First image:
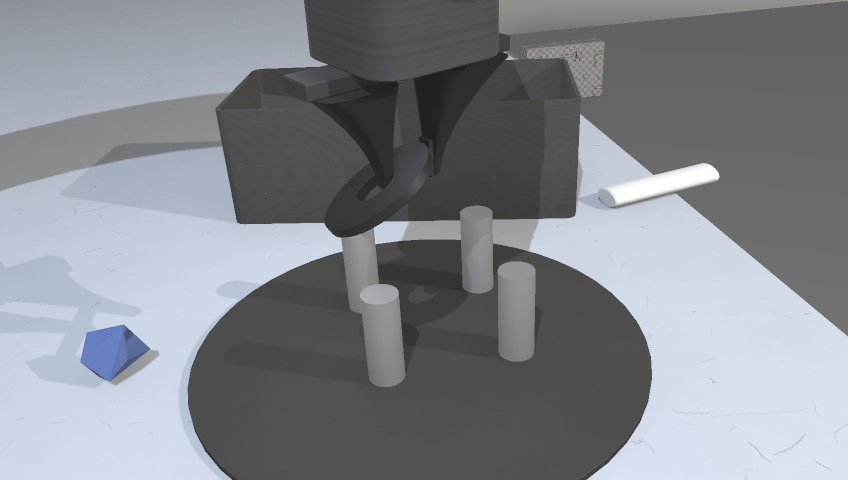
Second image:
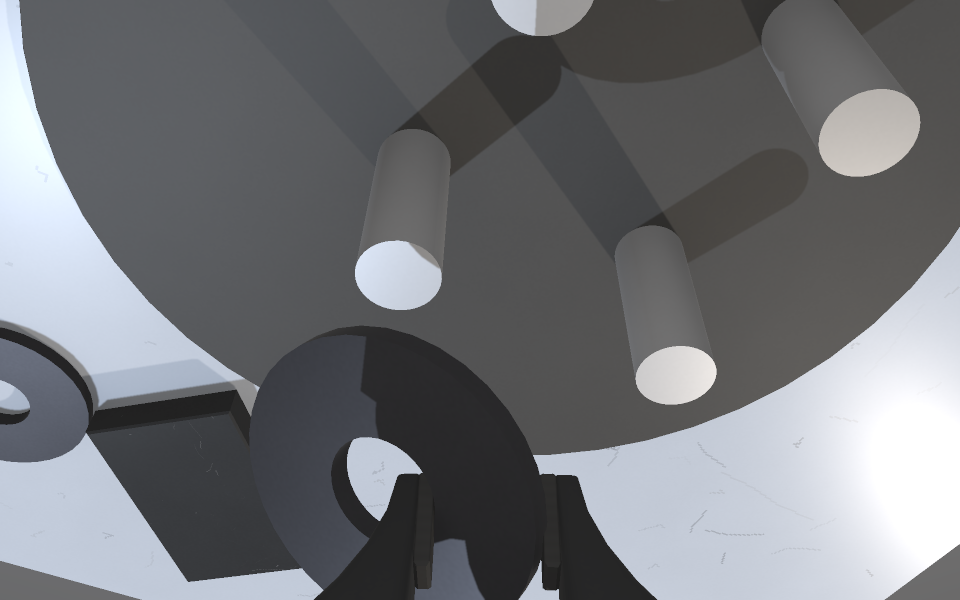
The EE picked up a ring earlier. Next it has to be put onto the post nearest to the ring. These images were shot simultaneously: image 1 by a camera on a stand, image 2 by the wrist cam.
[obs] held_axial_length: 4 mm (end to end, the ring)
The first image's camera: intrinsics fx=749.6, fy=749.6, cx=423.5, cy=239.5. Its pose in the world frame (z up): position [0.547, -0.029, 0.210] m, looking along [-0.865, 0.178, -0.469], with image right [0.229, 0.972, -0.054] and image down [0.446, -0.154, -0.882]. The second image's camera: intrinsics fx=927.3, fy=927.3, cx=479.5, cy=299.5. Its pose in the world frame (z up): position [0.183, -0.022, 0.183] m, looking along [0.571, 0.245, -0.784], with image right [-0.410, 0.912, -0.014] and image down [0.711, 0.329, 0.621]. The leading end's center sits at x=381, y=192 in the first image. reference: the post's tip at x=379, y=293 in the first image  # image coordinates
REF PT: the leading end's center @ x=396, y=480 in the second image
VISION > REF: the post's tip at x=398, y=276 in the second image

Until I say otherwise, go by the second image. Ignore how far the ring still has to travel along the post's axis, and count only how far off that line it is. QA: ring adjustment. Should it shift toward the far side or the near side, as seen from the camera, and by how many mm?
Near side, 3 mm

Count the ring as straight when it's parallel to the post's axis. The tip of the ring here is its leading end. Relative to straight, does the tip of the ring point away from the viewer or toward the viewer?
away

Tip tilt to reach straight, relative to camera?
13° toward the camera.

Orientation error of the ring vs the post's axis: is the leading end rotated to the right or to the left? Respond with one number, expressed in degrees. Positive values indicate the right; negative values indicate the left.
+29

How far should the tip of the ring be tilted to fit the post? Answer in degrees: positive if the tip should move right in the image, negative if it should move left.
-29°
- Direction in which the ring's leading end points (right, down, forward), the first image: [0.57, 0.70, 0.44]
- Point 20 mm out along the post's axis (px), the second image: x=388, y=347
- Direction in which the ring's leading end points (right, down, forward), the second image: [0.46, -0.31, 0.83]
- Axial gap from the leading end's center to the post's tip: 46 mm
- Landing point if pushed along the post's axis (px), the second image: x=417, y=290
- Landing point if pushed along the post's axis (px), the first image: x=390, y=294

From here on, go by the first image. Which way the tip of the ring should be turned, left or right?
It should be turned to the left.

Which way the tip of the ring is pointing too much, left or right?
It points too much to the right.
